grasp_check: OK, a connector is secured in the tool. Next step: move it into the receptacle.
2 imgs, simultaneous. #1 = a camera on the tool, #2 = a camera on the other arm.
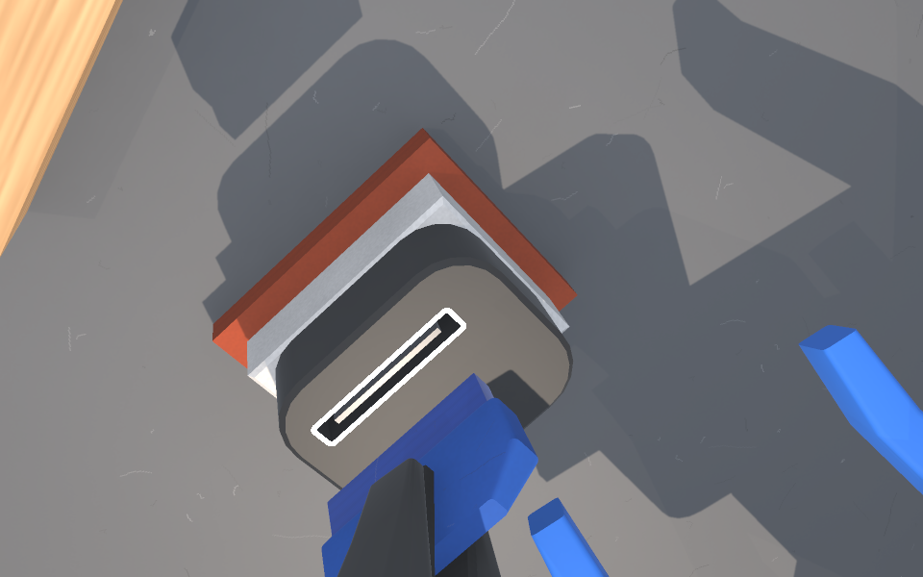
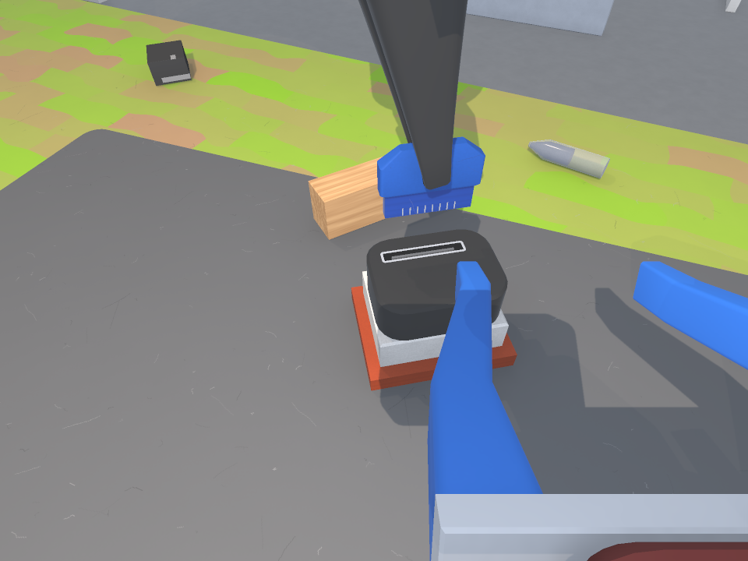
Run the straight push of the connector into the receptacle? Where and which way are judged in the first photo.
Yes. It's lined up and straight, so slide it straight in.
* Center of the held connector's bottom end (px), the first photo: (407, 444)
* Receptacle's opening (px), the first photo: (388, 378)
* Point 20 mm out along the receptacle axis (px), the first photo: (404, 434)
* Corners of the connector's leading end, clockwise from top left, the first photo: (326, 501), (473, 371), (488, 386), (343, 513)
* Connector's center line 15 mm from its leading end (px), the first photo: (422, 496)
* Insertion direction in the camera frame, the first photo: [-0.21, -0.41, 0.89]
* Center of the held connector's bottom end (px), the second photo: (426, 209)
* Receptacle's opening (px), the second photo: (423, 251)
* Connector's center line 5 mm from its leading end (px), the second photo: (427, 199)
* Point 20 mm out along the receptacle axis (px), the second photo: (426, 216)
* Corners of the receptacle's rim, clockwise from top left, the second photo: (382, 253), (460, 242), (463, 249), (384, 261)
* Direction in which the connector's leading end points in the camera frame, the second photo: [0.02, 0.66, 0.75]
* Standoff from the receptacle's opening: 23.3 mm
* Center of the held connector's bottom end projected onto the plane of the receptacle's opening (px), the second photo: (423, 251)
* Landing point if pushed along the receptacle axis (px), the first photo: (387, 377)
